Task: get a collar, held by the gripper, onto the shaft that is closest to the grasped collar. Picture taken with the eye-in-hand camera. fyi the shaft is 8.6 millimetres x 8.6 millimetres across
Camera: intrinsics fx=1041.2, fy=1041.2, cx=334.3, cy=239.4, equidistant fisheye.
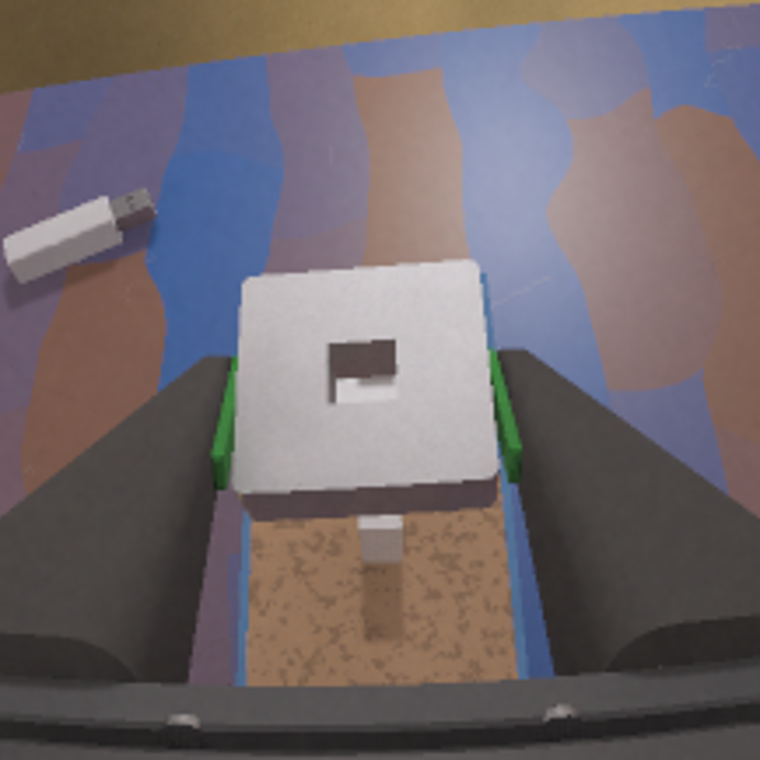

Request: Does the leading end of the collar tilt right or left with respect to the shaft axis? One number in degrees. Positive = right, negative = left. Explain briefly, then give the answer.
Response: Leading end at (368, 406)
10 mm back along its center line: (362, 375)
If it were straight, that would be at (366, 374)
The difference has a component of 4.0 px left
At about 6.4 px/mm, that's 4.0 / 6.4 = 0.6 mm
Its back end leans asin(0.6 / 10) = 3° that way, so its leading end points right
=> 3
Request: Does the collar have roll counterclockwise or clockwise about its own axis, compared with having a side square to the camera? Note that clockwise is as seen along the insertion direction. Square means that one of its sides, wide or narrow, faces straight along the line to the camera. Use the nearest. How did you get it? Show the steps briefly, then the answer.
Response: Across its leading end, its midline runs from (250, 413) to (488, 397)
Square to the camera, that would run from (251, 429) to (485, 381)
So it's rolled about 9° clockwise
=> Clockwise
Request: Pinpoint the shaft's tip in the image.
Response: (380, 509)
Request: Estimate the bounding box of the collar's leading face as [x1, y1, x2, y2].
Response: [246, 298, 498, 522]
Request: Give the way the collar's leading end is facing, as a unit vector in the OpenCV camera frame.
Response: [0.12, 0.61, 0.79]
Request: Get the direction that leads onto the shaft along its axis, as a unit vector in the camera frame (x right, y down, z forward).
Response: [0.06, 0.63, 0.77]
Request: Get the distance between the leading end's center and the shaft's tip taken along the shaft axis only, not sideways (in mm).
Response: 44.1 mm
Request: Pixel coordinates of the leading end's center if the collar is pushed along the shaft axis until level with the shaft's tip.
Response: (376, 515)
